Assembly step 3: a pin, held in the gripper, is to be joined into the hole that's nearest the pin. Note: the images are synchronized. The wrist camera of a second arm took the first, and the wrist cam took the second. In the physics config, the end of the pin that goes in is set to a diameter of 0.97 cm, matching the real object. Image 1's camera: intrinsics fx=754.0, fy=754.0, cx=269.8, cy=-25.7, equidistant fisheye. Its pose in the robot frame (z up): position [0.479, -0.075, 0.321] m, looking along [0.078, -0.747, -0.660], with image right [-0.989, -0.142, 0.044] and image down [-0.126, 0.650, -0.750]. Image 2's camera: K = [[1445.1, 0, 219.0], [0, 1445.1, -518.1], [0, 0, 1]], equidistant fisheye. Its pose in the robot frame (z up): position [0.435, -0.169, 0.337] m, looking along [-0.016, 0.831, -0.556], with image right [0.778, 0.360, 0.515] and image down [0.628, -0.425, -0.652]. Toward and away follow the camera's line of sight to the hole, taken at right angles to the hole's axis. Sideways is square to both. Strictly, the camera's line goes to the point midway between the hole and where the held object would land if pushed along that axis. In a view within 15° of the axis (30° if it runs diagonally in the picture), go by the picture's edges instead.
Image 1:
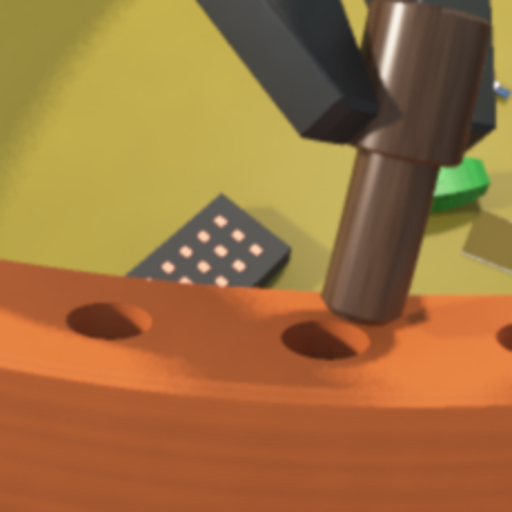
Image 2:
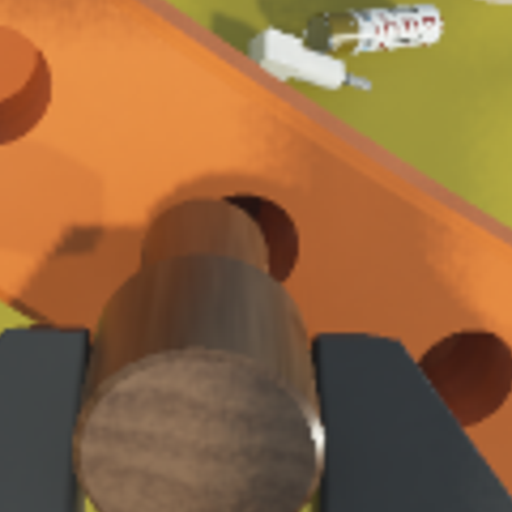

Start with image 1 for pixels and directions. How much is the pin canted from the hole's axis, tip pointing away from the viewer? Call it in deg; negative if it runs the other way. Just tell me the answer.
-8
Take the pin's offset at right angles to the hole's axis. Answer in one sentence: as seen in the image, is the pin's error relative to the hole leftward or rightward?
Its error is rightward.
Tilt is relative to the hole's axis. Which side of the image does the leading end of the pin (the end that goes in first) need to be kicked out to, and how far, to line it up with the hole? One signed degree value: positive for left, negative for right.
-9°
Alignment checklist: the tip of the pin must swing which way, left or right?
right
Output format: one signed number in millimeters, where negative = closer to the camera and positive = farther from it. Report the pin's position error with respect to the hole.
1
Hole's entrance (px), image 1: [325, 339]
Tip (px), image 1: [359, 314]
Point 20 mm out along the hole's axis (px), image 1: [337, 174]
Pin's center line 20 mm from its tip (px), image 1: [401, 147]
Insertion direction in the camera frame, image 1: [-0.05, 1.00, 0.00]
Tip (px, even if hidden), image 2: [204, 249]
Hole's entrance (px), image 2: [239, 250]
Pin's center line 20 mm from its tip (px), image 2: [201, 350]
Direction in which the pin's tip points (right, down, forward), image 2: [0.00, 0.17, 0.99]
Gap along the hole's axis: 3 mm
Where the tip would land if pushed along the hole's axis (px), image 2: [196, 237]
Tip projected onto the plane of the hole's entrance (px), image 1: [357, 336]
